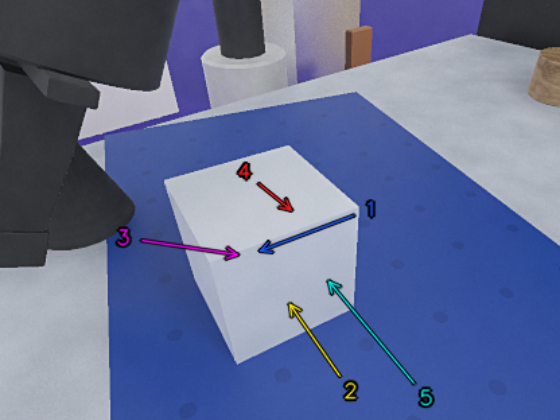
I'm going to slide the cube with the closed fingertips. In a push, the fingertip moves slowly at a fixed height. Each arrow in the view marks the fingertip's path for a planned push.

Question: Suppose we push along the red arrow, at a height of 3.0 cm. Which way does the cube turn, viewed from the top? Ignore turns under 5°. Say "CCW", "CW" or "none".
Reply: CW
